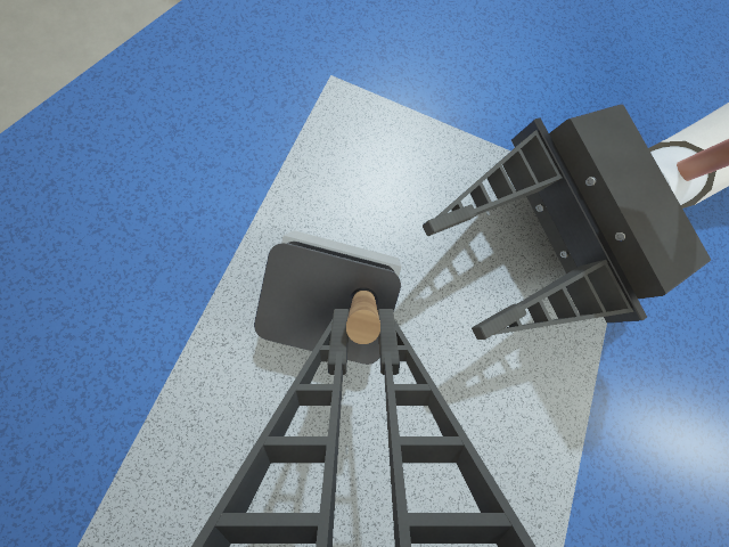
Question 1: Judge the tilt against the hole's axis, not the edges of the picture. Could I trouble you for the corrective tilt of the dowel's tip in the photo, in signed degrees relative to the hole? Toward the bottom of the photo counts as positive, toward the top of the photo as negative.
-5°

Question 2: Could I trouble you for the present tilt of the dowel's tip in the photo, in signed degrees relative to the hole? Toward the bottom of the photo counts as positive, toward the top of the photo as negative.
+5°

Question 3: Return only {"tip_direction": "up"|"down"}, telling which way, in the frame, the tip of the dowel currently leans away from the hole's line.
{"tip_direction": "down"}
